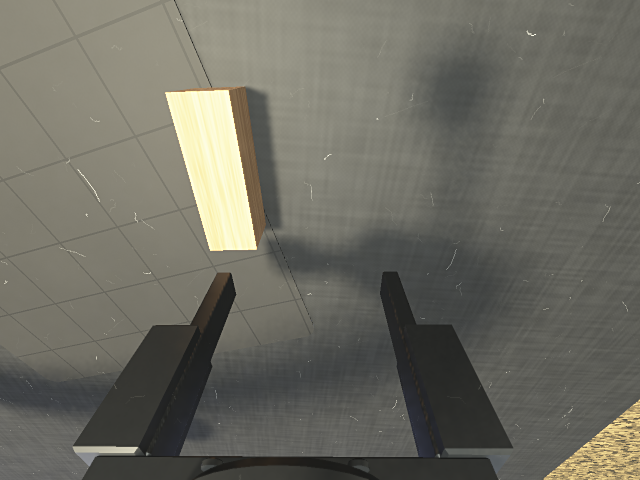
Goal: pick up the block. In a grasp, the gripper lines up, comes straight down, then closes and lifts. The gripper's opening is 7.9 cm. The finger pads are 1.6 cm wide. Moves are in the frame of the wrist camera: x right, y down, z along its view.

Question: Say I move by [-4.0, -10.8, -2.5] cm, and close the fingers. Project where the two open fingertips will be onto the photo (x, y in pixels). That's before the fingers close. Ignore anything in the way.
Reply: [129, 53] and [303, 49]

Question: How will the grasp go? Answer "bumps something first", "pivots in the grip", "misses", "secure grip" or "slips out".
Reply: misses

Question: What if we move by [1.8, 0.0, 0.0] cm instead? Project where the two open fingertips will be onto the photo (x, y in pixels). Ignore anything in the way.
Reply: [268, 282] and [414, 281]

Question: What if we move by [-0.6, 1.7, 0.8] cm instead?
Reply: [228, 309] and [366, 308]

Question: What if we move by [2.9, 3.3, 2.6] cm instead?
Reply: [293, 327] and [417, 326]

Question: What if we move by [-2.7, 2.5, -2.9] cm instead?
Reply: [153, 348] and [333, 348]
